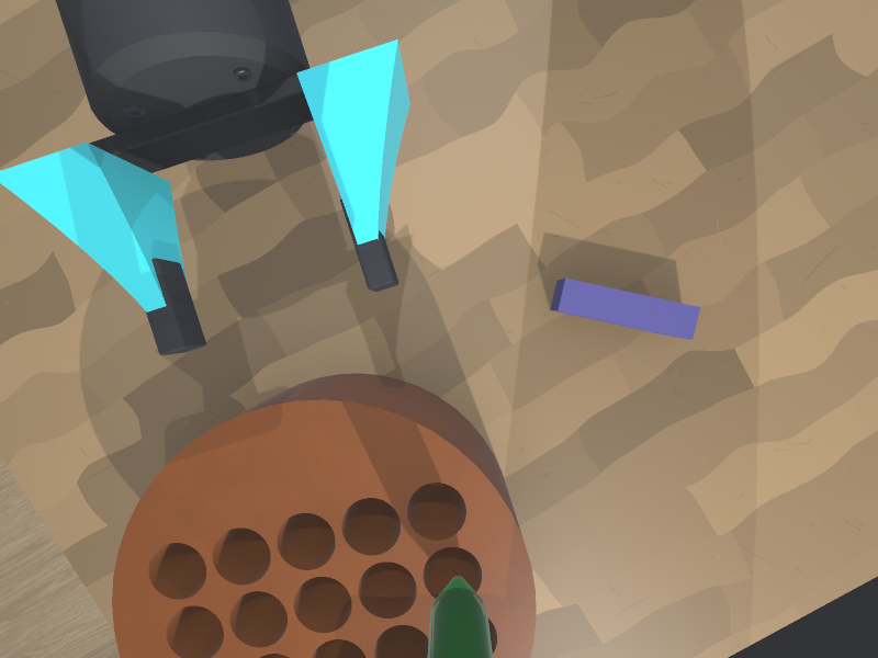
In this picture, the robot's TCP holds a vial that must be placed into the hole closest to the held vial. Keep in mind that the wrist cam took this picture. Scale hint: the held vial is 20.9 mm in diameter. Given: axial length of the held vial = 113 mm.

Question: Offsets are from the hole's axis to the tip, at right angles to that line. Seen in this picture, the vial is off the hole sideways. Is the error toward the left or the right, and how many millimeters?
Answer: Toward the right, 2.1 mm

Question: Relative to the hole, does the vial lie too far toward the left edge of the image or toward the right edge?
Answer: It lies too far toward the right edge.

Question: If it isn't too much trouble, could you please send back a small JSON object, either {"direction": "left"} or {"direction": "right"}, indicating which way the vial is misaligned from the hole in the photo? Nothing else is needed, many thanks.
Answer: {"direction": "right"}

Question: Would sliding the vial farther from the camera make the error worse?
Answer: Yes
